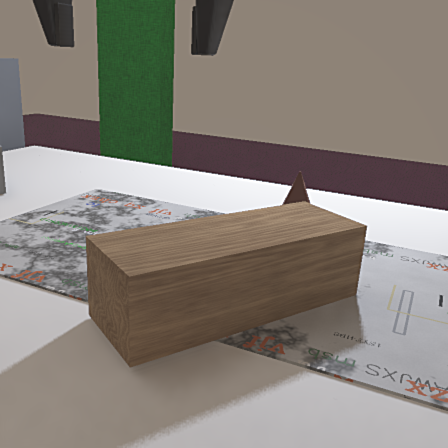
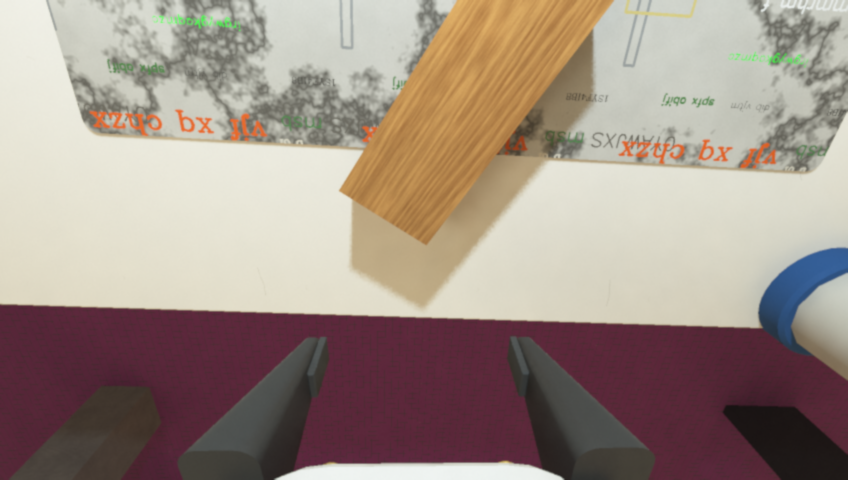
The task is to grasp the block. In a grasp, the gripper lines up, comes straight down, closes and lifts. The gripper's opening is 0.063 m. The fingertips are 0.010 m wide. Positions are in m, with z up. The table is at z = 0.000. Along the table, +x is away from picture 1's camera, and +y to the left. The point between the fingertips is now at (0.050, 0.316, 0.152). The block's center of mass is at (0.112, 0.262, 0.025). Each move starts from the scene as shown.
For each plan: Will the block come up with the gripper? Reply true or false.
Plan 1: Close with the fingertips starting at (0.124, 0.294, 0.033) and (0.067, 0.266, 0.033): false
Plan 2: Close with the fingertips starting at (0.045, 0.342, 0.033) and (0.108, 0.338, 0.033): false
